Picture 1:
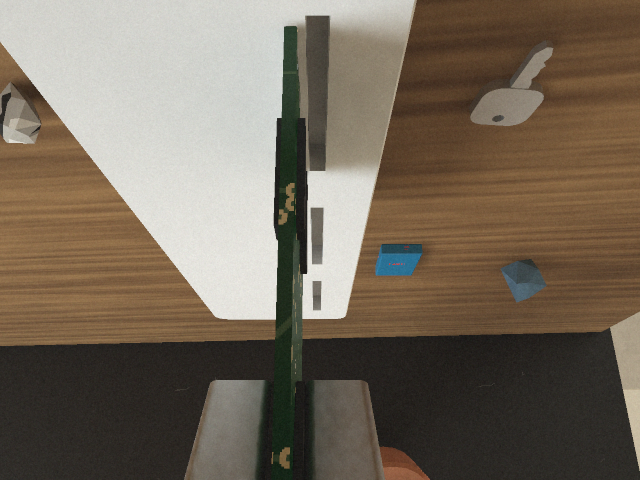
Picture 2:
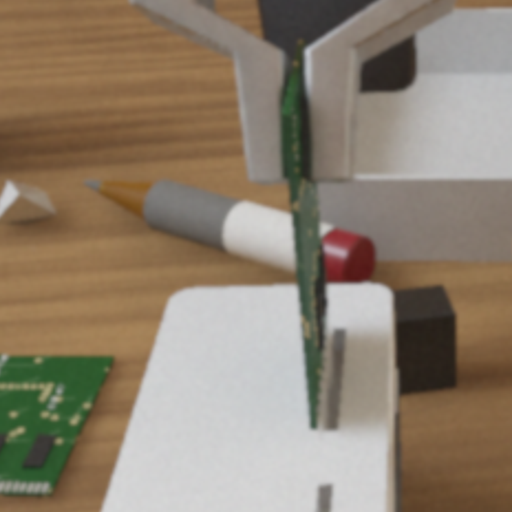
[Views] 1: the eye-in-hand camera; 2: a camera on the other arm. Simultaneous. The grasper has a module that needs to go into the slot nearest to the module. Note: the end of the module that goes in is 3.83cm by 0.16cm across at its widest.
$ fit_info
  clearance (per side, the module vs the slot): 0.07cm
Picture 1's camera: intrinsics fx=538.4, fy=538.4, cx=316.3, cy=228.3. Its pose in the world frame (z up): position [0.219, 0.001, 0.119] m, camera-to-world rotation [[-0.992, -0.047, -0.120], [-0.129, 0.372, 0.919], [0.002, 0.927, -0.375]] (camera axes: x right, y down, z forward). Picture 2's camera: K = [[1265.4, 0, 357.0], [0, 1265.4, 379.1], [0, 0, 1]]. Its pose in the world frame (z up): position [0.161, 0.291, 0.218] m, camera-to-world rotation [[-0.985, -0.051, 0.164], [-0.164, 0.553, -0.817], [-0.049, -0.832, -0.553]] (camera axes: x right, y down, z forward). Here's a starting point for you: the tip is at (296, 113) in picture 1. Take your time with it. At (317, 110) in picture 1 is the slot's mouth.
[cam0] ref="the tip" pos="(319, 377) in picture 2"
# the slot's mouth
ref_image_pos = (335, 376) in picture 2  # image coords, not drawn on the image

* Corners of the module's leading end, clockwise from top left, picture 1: (284, 25), (297, 25), (303, 171), (295, 171)
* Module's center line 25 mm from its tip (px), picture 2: (311, 274)
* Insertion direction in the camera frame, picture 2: [0.05, 0.83, 0.55]
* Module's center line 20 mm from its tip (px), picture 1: (294, 232)
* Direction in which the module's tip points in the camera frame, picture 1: [0.00, -0.93, 0.37]
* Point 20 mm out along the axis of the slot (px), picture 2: (329, 294)
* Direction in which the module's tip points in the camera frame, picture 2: [0.05, 0.83, 0.55]
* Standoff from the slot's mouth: 0.2 mm
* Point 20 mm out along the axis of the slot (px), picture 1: (317, 229)
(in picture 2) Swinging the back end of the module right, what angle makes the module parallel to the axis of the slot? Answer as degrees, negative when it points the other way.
0
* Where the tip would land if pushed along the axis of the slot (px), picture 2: (319, 378)
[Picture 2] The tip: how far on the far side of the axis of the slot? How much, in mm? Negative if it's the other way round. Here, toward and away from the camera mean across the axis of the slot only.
-0.4
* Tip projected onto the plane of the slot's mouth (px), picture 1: (296, 112)
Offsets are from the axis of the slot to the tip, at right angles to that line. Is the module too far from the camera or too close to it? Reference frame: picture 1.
Too far from the camera, by 0.8 mm.
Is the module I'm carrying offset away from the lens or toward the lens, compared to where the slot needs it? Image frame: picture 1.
It's offset away from the lens.
